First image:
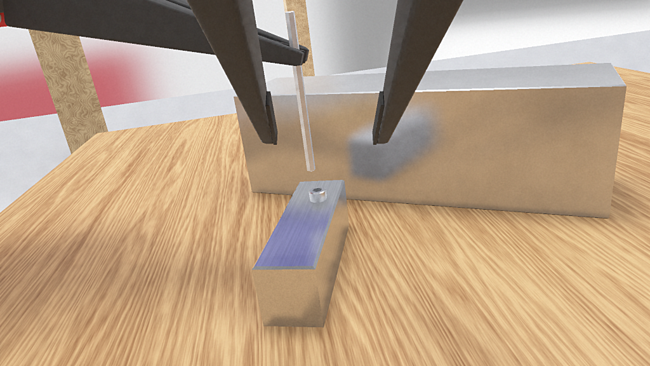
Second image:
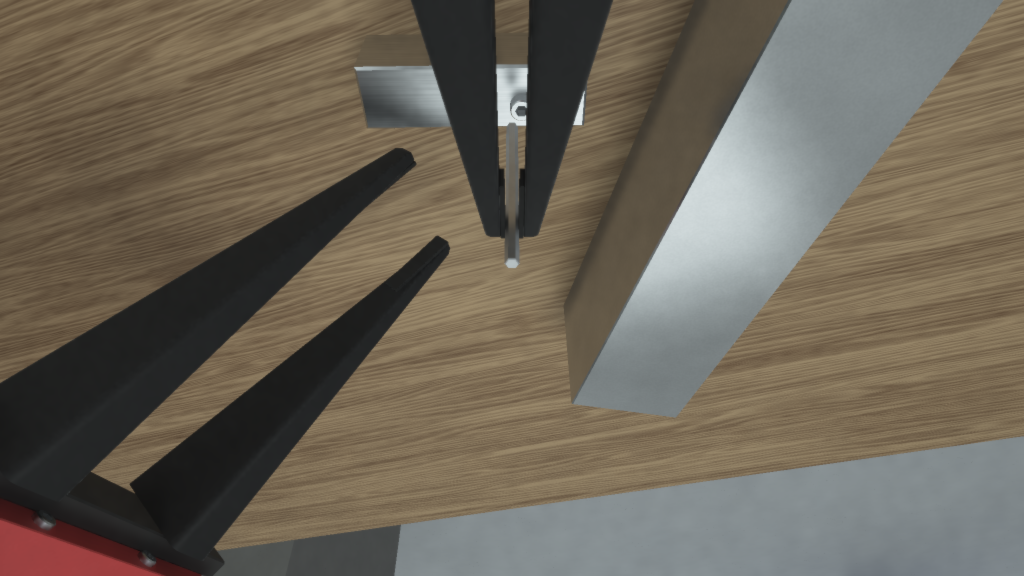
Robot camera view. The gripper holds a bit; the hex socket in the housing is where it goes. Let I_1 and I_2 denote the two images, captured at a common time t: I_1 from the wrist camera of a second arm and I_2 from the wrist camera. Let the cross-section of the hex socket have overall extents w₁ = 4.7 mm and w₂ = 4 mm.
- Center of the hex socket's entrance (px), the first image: (317, 189)
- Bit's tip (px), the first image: (311, 170)
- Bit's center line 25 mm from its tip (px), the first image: (303, 115)
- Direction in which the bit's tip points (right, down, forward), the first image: [0.12, 0.92, 0.38]
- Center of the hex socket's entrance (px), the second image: (521, 111)
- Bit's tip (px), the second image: (512, 126)
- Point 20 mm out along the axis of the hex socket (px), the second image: (522, 142)
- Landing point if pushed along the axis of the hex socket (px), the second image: (512, 109)
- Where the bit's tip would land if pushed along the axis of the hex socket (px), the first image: (314, 192)
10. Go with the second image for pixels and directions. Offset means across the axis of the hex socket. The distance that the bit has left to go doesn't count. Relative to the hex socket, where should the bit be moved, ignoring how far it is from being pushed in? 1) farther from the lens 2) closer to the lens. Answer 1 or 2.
1
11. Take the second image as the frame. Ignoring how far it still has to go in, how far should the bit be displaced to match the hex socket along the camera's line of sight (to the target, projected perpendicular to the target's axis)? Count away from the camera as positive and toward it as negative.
+0.7 mm
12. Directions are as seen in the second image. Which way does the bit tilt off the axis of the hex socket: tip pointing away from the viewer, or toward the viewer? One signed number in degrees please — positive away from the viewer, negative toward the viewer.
0
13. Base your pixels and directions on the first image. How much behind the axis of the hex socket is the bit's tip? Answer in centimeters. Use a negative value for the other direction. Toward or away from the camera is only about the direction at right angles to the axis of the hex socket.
-0.30
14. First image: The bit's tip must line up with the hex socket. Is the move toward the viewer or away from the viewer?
Away
